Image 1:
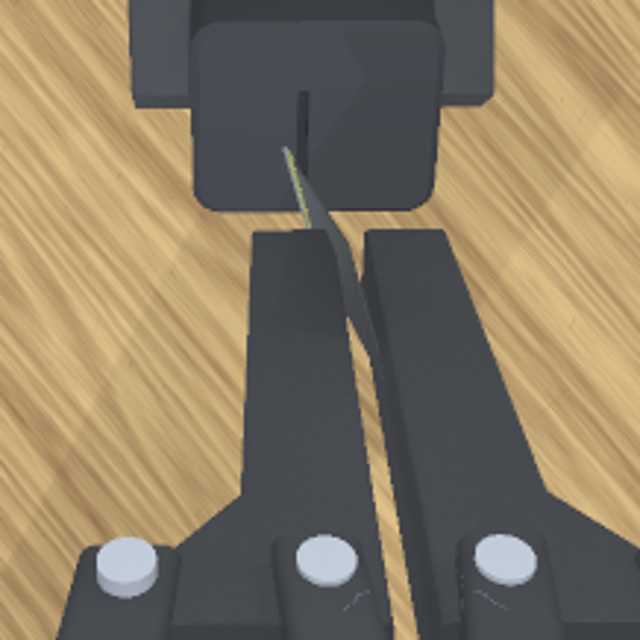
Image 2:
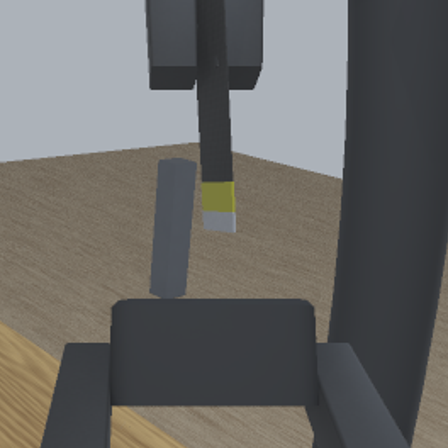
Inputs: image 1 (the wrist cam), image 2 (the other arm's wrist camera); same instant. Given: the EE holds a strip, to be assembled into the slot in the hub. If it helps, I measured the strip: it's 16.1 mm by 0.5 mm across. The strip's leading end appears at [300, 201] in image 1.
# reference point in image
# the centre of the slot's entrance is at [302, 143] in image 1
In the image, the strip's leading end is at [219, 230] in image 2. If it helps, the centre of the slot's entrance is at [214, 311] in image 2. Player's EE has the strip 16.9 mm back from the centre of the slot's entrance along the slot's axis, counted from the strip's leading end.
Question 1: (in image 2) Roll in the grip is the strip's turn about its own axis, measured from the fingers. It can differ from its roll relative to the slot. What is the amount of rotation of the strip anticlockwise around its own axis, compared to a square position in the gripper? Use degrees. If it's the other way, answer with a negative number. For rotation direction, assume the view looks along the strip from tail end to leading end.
16

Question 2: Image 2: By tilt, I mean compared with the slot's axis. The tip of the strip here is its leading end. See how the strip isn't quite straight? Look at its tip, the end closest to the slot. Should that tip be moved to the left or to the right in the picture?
Left

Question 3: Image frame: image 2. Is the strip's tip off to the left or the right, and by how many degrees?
The right, 2°

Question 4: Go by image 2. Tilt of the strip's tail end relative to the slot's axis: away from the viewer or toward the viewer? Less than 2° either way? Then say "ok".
Toward

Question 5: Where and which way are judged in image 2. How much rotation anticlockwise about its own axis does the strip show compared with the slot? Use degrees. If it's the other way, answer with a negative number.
16

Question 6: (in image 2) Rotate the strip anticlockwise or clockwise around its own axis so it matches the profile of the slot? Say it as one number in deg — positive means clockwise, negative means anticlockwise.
16
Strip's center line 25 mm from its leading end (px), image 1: [327, 248]
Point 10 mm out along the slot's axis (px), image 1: [307, 176]
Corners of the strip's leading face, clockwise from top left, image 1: [283, 148], [286, 147], [317, 254], [314, 255]
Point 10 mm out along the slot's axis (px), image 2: [213, 263]
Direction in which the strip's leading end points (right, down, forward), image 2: [0.07, 0.99, 0.13]
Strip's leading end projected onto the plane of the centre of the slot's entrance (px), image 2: [220, 311]
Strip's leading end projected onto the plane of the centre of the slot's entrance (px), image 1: [293, 144]

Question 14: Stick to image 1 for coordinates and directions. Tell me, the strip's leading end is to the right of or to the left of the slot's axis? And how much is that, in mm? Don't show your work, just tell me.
Left, 1.4 mm

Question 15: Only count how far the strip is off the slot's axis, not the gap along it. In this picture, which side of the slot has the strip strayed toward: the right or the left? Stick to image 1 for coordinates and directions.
It has strayed toward the left.
